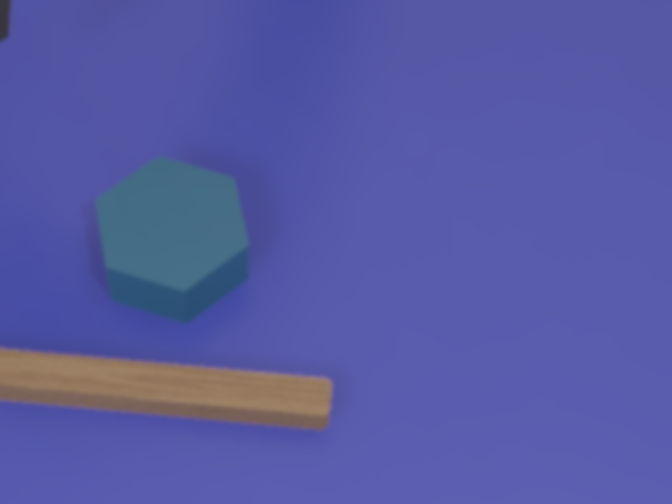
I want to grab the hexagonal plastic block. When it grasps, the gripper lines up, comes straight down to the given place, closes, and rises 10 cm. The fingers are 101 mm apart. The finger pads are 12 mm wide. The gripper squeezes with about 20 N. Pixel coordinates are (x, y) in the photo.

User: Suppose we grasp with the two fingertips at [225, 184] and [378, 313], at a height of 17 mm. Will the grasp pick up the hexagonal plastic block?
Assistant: No.
